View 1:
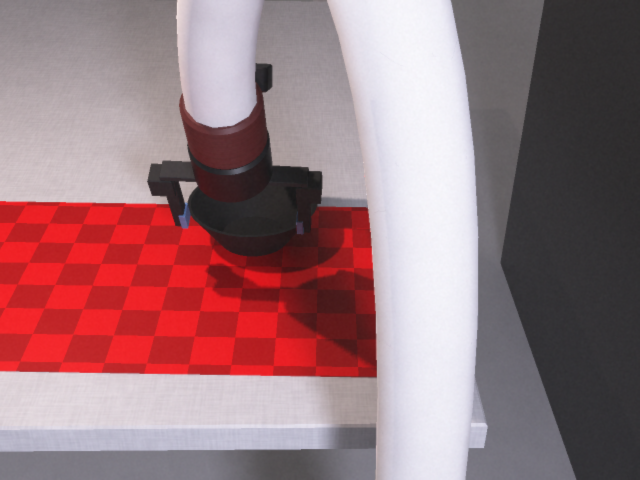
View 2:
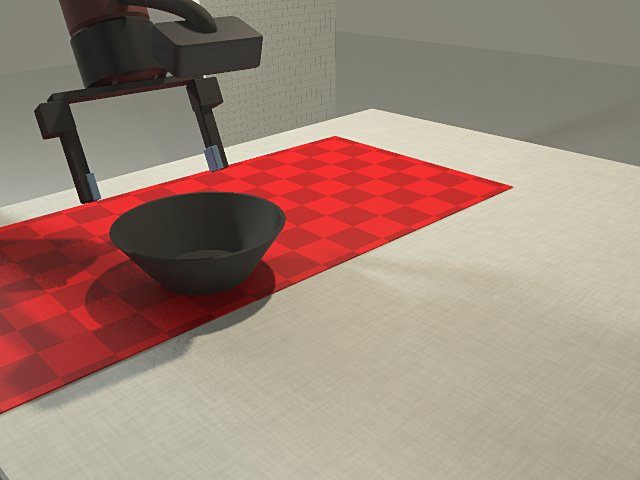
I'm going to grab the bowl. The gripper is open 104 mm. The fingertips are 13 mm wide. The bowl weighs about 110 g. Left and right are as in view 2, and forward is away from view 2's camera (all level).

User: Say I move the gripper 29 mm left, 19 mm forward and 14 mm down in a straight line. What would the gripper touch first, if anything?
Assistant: Nothing
